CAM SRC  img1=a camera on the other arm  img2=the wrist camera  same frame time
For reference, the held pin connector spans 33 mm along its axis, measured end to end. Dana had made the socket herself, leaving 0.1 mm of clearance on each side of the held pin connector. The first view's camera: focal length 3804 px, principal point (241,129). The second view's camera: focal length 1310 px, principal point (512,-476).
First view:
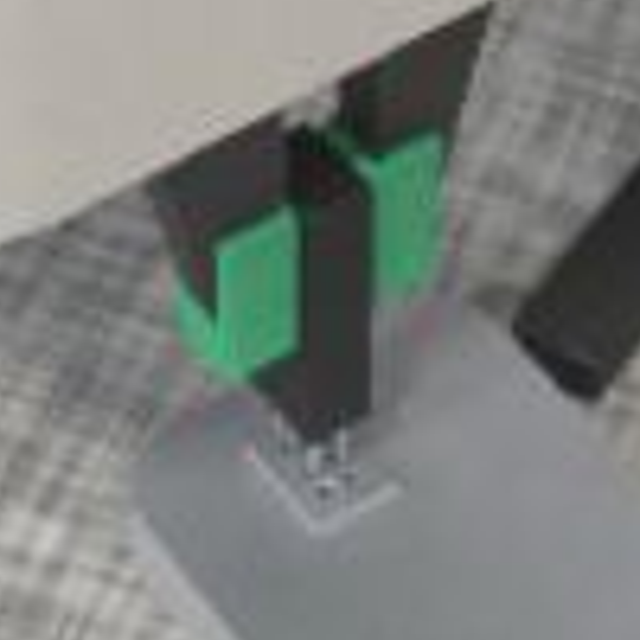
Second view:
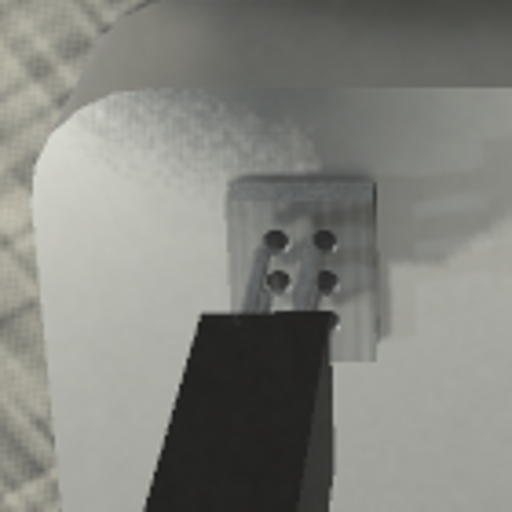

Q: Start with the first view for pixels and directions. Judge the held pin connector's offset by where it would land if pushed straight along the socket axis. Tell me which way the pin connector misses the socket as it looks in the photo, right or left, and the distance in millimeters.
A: Left, 0.8 millimeters

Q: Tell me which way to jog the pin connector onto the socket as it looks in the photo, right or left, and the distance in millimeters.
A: Right, 0.8 millimeters

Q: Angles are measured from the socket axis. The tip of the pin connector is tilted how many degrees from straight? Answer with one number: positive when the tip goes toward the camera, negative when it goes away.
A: +2.2°
